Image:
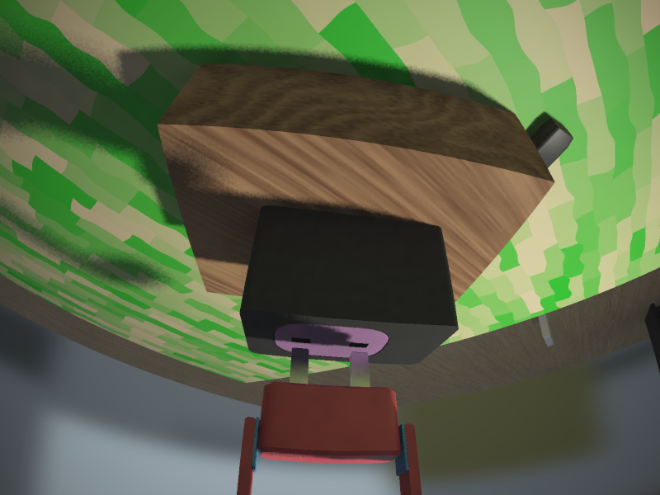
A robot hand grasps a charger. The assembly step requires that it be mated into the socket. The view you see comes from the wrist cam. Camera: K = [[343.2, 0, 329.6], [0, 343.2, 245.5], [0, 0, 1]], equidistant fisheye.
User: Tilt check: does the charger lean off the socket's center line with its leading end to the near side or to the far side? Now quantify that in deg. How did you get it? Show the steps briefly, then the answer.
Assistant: If it were straight, the charger would be seen about 72° from end-on
It's seen about 60° from end-on
Its rear end leans 72 - 60 = 12° to the near side, so its leading end points to the far side
=> Far side, 12 degrees
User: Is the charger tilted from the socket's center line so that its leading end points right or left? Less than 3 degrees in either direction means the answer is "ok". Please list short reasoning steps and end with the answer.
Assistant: Leading end at [329, 352]
30 mm back along its center line: [329, 428]
If it were straight, that would be at [326, 431]
The difference has a component of 3.1 px right
At about 2.97 px/mm, that's 3.1 / 2.97 = 1.0 mm
Its rear end leans asin(1.0 / 30) = 2° that way, so its leading end points left
=> ok
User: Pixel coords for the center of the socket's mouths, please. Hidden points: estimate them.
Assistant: [330, 343]
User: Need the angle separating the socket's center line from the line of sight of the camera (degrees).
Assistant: 70 degrees
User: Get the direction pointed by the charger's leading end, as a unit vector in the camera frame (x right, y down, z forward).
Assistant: [0.00, -0.67, 0.74]
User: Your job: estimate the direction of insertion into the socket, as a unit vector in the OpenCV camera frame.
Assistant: [0.04, -0.81, 0.59]
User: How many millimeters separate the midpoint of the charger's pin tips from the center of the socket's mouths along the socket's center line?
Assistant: 3.6 mm
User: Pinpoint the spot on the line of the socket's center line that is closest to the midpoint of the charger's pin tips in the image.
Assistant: [329, 352]
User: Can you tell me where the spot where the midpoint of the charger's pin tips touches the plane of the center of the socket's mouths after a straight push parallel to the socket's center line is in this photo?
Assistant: [330, 343]
